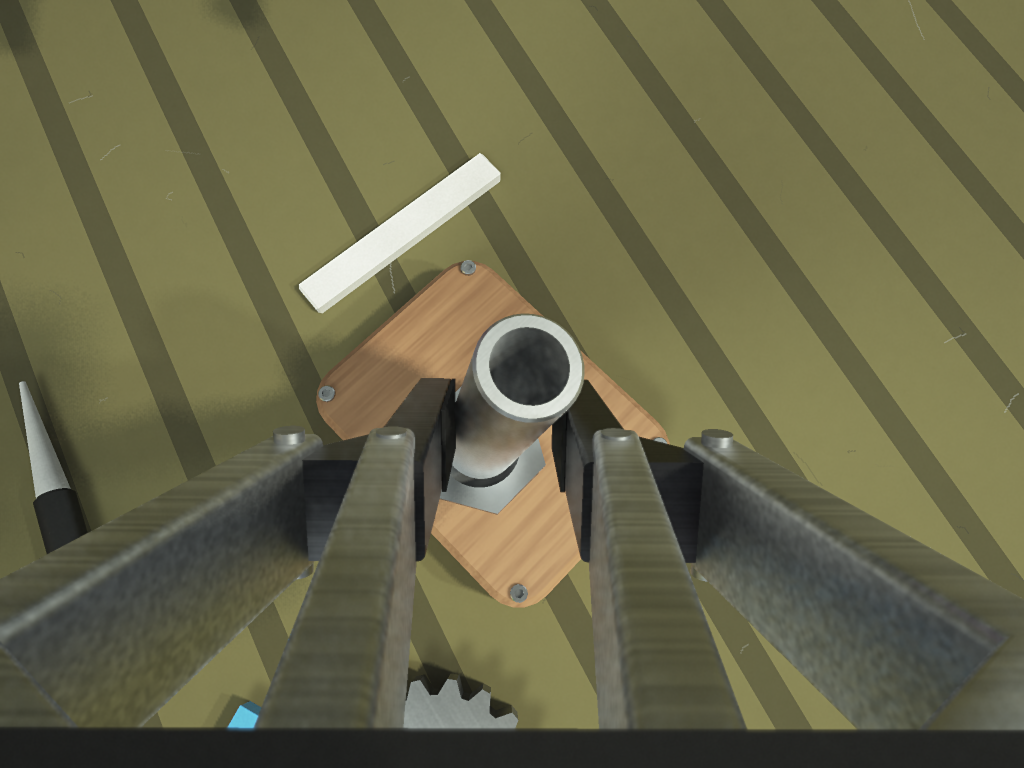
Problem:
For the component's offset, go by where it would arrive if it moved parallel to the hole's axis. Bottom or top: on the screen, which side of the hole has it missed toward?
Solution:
top

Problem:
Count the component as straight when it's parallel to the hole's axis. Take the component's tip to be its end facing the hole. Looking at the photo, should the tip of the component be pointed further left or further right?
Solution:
It should be pointed further right.

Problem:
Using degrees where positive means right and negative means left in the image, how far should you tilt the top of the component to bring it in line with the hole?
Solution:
-8.7°
